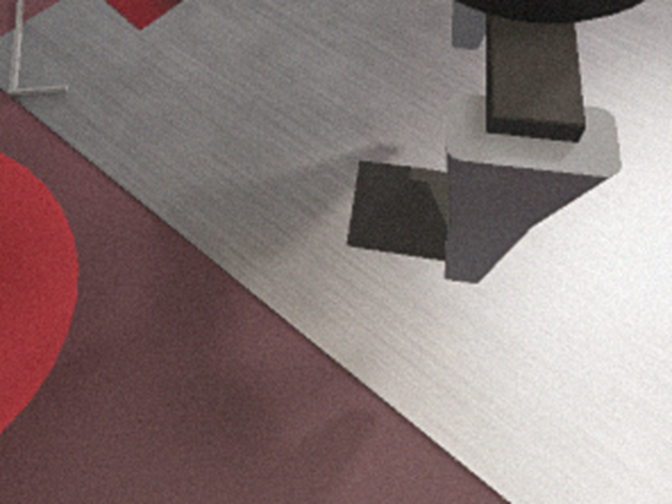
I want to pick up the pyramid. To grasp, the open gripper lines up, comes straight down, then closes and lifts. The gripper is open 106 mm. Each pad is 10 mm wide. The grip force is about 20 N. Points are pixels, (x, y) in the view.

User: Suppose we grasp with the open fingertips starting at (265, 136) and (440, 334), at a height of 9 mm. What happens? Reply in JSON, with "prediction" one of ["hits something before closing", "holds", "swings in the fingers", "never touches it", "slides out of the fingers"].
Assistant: {"prediction": "never touches it"}
